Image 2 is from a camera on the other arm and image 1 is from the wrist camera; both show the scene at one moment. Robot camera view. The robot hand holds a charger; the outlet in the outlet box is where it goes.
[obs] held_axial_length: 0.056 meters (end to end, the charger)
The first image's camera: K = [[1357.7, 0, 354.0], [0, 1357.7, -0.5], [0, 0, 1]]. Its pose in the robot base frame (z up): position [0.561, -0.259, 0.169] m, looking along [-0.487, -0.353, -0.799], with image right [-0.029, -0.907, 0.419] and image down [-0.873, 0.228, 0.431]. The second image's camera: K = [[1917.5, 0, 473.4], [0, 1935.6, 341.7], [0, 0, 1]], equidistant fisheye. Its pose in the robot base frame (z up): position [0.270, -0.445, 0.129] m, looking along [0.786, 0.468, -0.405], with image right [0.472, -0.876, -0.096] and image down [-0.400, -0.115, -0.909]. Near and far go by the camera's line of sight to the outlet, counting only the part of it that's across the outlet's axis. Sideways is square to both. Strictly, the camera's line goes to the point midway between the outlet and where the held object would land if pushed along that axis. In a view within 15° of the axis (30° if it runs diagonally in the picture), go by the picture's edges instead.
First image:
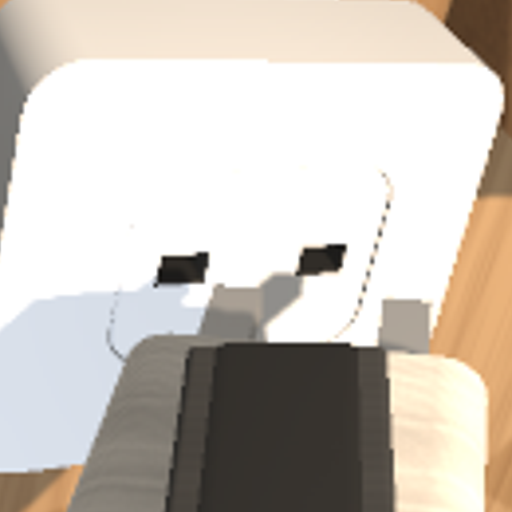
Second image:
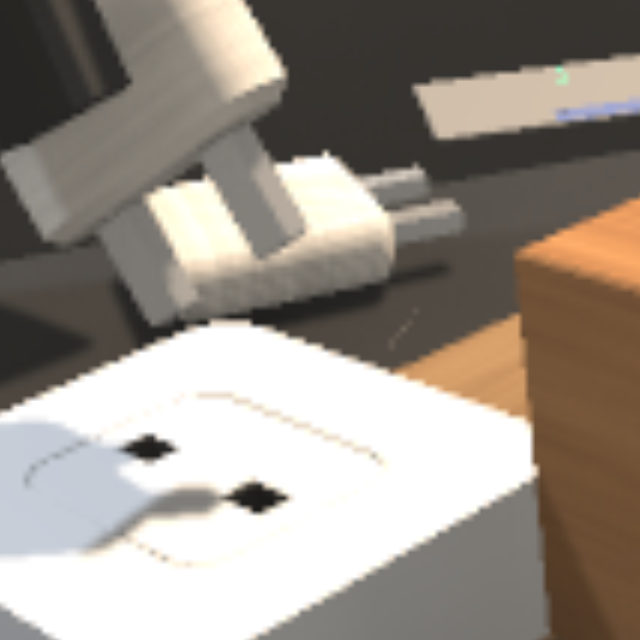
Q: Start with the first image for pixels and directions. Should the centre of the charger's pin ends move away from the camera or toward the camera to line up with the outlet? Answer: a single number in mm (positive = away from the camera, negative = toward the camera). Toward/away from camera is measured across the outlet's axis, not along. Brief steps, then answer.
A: The first image: tip at x=322, y=302, outlet at x=254, y=264
The second image: tip at x=229, y=282, outlet at x=200, y=471
Let g be the gap along the axis, d the offset away from the first image's camera, and s the offset to the right in the first image
s ≈ 5.1 mm
In the first image it looks 8.9 mm out along the axis: 0.68 g + 0.73 d - 0.01 s = 8.9
In the second image it looks 22.0 mm out along the axis: 0.89 g - 0.42 d - 0.15 s = 22.0
Solving: g = 21.8 mm, d = -8.0 mm
Answer: 8.0

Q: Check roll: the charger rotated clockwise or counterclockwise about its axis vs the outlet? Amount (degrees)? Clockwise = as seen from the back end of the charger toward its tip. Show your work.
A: Across its tip, its midline runs from x=215, y=293 to x=432, y=311
Matched to the outlet, that would run from x=217, y=273 to x=428, y=331
So it's rolled about 14° counterclockwise
Answer: Counterclockwise, 14°

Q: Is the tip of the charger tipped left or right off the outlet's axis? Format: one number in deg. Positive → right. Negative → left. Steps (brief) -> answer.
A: Tip at x=322, y=302
10 mm back along its center line: x=312, y=353
If it were straight, that would be at x=355, y=351
The difference has a component of 37.3 px left
At about 8.2 px/mm, that's 37.3 / 8.2 = 4.5 mm
Its back end leans asin(4.5 / 10) = 27° that way, so its tip points right
Answer: 27

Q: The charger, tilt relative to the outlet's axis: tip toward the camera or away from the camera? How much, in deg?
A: Away, 16°

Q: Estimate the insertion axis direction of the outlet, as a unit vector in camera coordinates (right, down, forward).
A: [-0.42, -0.43, 0.80]

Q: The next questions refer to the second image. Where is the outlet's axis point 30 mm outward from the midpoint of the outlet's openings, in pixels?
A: x=161, y=244

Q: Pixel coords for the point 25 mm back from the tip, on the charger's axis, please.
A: x=128, y=105

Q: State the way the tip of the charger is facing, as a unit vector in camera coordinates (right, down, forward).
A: [0.50, 0.86, 0.05]

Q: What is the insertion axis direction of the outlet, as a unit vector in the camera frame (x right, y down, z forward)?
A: [0.10, 0.91, 0.40]

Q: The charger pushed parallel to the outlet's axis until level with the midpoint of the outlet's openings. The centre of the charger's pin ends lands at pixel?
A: x=254, y=441

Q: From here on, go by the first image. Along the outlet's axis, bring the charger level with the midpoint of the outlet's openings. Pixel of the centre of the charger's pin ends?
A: x=262, y=209

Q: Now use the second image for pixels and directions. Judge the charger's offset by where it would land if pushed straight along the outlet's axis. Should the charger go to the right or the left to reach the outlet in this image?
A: The left

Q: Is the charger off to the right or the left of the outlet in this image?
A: The right
